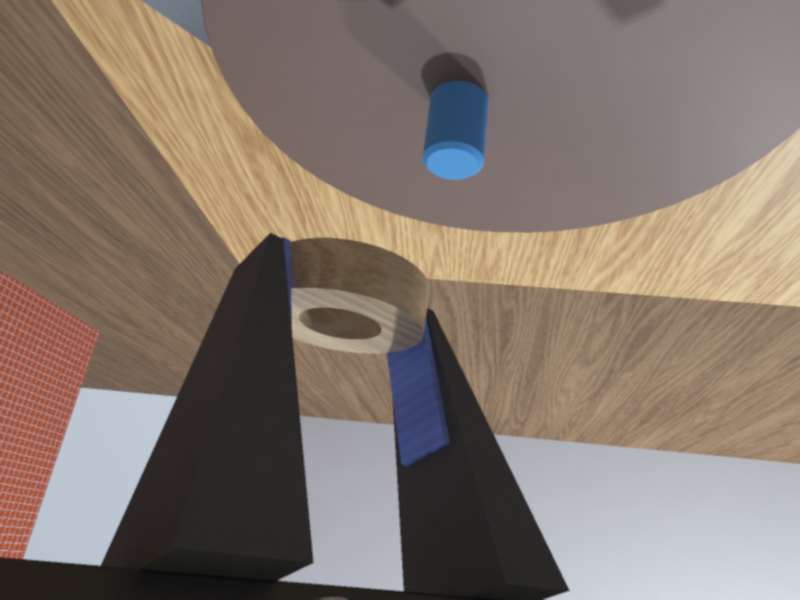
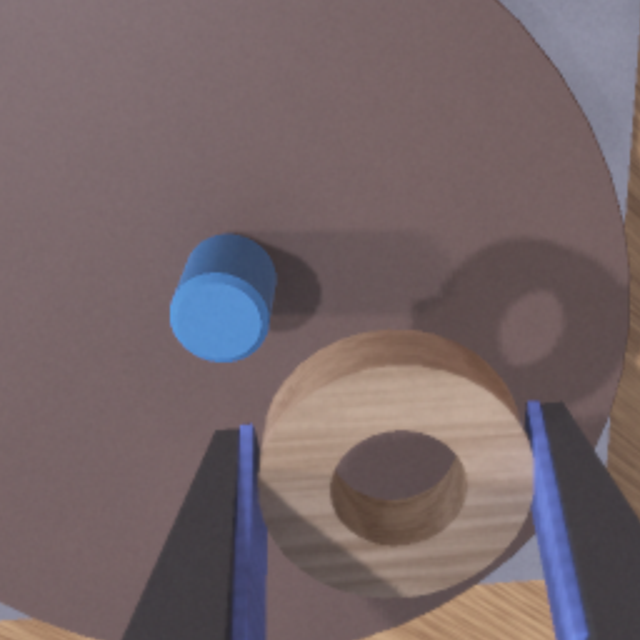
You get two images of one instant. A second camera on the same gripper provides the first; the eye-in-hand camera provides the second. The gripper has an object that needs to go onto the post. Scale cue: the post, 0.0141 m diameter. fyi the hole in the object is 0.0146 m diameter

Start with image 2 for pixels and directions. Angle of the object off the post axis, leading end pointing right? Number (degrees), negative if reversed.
-1
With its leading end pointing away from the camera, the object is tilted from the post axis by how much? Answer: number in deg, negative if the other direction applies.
0
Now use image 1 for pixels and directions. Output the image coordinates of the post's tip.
[452, 164]
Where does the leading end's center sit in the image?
[348, 277]
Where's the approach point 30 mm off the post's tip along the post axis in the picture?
[440, 282]
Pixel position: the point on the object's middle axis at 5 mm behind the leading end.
[344, 302]
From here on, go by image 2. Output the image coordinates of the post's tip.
[219, 321]
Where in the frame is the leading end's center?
[394, 446]
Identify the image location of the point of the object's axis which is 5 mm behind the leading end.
[396, 469]
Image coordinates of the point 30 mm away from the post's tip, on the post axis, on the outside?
[191, 422]
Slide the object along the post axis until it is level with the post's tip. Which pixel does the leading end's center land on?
[382, 314]
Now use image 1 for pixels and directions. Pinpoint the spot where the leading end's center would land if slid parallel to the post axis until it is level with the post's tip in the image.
[377, 109]
